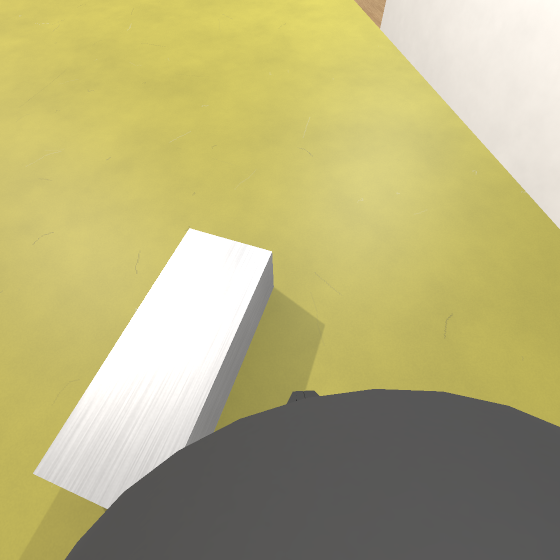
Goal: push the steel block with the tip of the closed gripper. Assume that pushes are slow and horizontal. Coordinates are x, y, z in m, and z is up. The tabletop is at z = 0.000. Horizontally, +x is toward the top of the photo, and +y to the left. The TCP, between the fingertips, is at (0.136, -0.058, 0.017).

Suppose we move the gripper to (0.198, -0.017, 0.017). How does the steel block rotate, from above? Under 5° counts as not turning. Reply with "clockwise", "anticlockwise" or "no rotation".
anticlockwise
